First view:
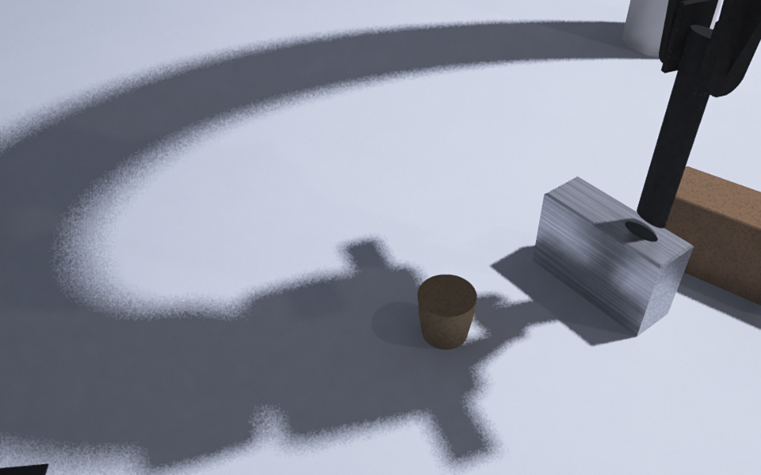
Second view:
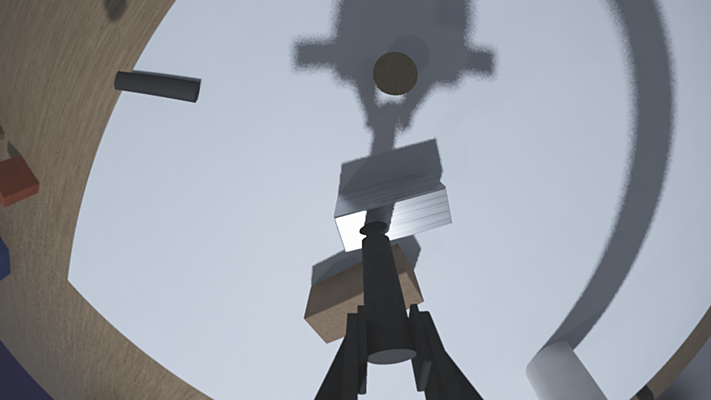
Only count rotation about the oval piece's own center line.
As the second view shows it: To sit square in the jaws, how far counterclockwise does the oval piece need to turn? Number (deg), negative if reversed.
-7.5

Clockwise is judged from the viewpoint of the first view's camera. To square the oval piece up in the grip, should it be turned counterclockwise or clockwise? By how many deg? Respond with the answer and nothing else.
Clockwise, 7.5°
